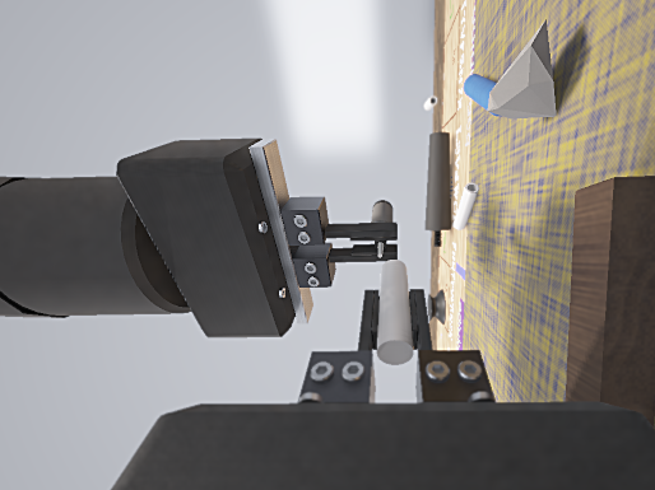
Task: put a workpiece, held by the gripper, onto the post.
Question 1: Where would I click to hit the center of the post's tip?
[380, 255]

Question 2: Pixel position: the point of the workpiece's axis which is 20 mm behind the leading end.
[394, 298]

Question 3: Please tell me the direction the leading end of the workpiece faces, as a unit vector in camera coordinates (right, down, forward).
[0.01, -0.61, 0.79]

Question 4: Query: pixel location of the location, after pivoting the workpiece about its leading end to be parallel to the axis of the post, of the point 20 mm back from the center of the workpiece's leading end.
[394, 298]

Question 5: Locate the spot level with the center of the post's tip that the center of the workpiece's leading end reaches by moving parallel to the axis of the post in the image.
[393, 259]

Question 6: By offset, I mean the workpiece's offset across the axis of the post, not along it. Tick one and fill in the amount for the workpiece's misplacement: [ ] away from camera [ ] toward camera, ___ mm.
Away from camera, 2 mm

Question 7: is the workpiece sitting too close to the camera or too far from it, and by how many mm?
too far from the camera, 2 mm
